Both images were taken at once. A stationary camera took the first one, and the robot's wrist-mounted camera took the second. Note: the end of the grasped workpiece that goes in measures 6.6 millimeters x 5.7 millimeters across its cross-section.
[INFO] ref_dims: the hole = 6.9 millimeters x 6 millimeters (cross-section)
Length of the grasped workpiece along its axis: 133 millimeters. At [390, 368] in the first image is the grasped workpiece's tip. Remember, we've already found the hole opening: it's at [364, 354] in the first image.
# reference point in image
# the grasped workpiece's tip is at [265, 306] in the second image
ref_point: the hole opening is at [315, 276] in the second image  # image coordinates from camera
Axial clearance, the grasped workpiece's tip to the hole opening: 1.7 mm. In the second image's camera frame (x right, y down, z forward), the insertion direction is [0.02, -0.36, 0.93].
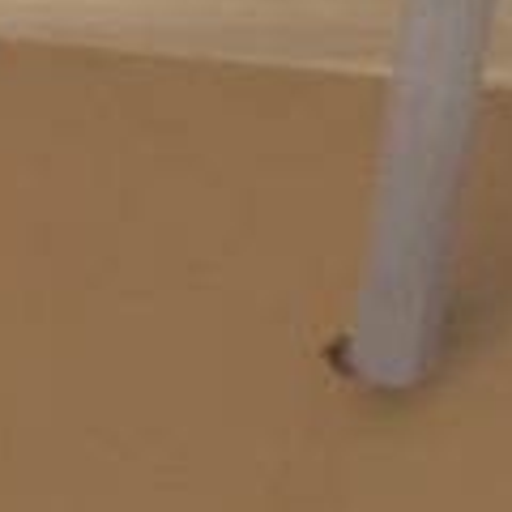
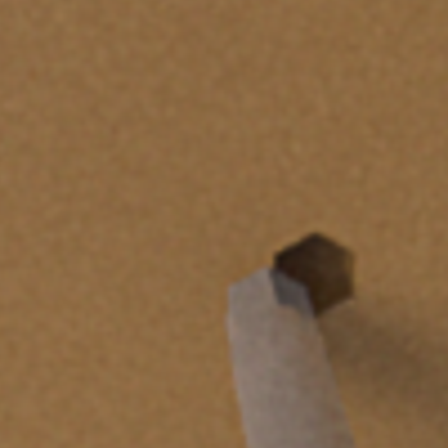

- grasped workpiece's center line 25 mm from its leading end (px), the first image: [435, 88]
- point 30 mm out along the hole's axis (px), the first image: [416, 24]
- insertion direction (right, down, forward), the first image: [-0.02, 0.73, 0.68]
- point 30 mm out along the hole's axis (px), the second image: [348, 416]
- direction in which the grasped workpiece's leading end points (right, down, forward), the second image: [-0.01, -0.36, 0.93]
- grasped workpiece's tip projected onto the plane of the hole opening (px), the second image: [264, 300]
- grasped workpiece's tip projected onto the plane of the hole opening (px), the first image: [387, 385]
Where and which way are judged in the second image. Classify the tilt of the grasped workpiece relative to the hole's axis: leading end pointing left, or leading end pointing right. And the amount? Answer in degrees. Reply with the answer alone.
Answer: left, 1°
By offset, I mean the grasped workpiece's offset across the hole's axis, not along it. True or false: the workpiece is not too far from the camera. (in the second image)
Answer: False
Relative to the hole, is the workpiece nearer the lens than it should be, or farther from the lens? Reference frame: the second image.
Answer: Farther
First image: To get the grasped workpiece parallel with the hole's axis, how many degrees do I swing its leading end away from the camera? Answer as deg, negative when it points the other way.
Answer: 1
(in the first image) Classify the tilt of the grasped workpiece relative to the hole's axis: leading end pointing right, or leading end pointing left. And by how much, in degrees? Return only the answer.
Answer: 0°
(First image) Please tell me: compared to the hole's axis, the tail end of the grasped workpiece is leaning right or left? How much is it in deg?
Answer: 0°
